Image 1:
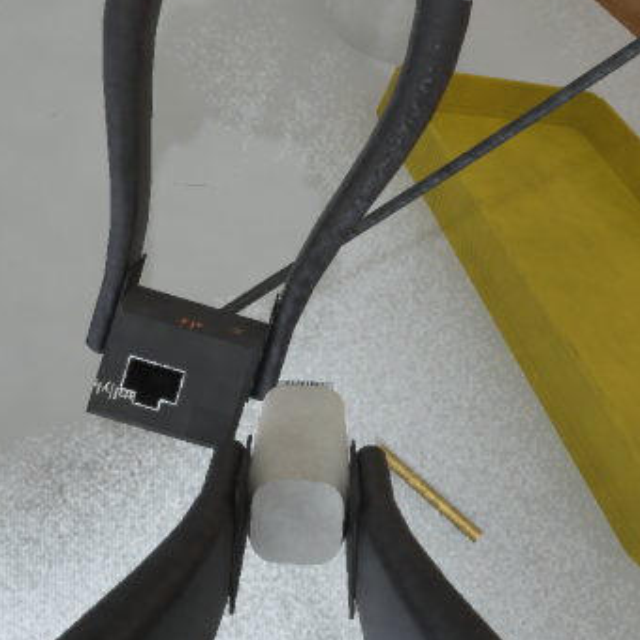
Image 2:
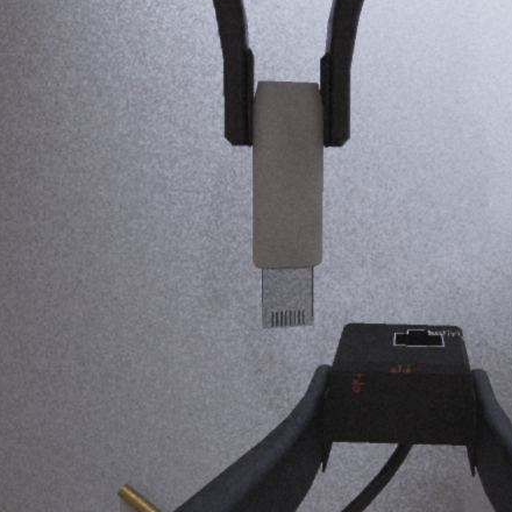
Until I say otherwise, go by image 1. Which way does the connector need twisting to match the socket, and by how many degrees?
Clockwise, 14°
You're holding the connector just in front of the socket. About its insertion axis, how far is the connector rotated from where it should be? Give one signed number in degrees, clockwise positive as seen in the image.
-14°
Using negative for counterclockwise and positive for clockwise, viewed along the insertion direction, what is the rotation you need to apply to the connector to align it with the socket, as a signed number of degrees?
+14°
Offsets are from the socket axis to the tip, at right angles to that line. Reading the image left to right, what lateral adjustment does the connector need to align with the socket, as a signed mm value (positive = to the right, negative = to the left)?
-31.1 mm
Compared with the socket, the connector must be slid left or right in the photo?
Left
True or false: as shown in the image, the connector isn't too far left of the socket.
True
